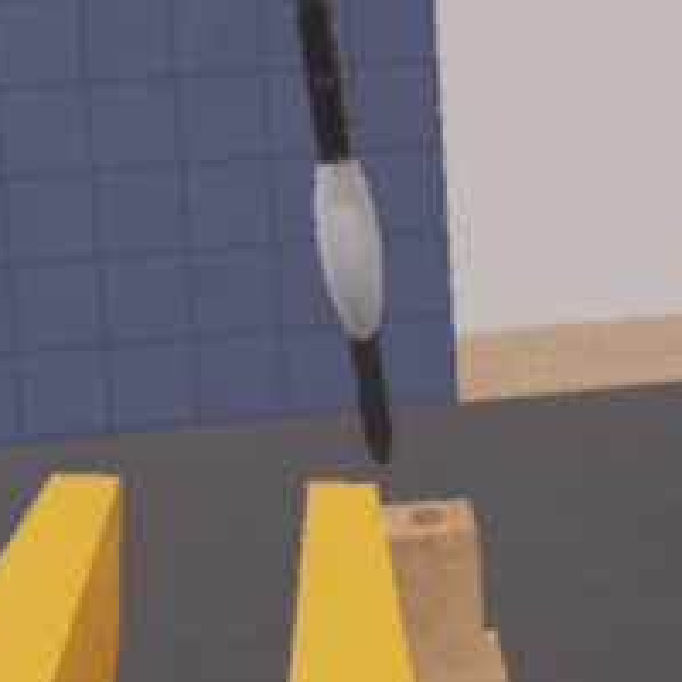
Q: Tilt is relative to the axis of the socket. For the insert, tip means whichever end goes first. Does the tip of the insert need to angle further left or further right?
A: Further left
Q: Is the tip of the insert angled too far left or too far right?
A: Too far right
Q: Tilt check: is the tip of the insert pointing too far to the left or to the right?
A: right
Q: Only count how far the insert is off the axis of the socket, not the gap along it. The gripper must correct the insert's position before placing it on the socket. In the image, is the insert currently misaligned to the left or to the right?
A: To the left
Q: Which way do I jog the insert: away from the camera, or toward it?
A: away
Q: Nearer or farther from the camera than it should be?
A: nearer
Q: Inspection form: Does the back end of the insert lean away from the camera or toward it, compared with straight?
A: The back end leans 10° toward the camera.
